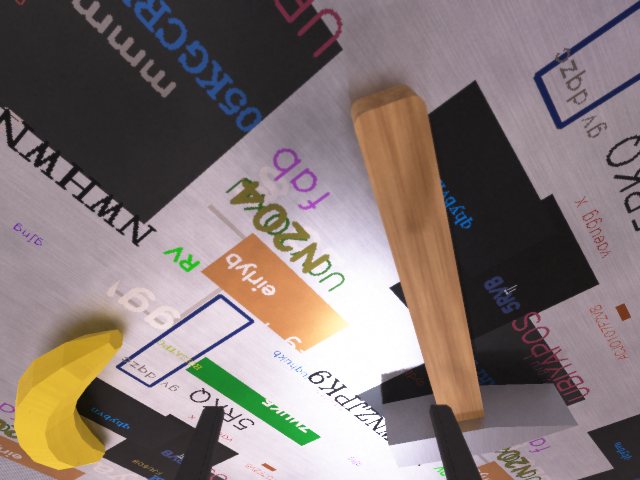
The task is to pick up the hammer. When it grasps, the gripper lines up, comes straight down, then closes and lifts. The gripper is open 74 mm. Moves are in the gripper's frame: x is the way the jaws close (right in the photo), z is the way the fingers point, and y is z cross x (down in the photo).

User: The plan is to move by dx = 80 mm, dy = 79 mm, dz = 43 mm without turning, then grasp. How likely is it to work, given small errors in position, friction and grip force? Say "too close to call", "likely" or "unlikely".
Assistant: unlikely

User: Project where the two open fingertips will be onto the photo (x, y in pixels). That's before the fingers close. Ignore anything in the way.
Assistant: (401, 422) and (532, 421)

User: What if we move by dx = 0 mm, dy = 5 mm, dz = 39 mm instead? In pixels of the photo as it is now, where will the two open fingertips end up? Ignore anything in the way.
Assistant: (244, 337) and (407, 335)

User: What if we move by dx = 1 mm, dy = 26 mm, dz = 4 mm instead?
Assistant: (239, 438) and (421, 437)
